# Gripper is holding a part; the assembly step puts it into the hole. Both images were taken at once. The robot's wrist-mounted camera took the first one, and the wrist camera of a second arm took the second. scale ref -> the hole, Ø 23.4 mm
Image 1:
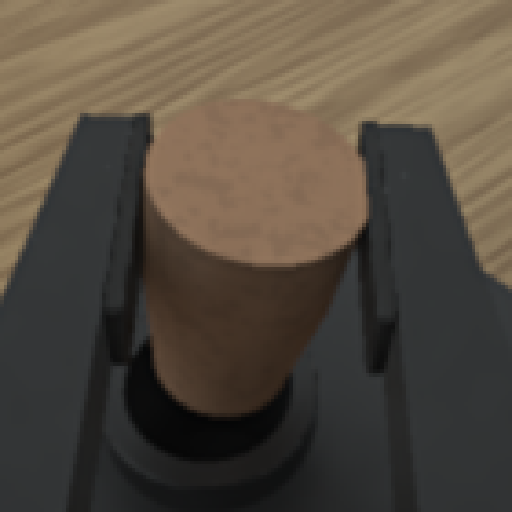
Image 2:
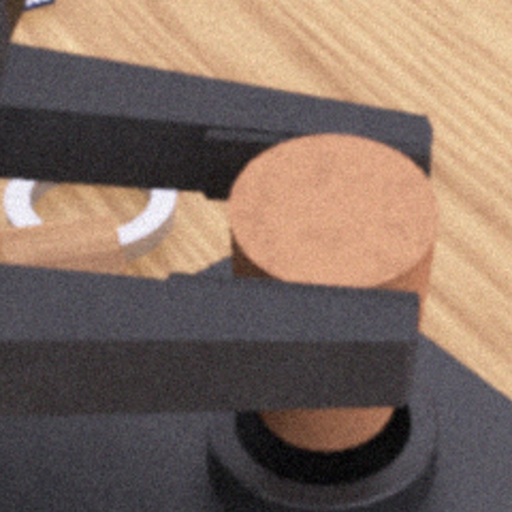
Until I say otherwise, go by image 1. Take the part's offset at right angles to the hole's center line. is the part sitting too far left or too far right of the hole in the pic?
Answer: too far right

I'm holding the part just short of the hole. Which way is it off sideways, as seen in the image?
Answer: Right.

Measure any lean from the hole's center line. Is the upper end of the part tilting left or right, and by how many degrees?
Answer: Right, 8 degrees

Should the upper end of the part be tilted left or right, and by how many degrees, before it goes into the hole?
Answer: Left, 8 degrees
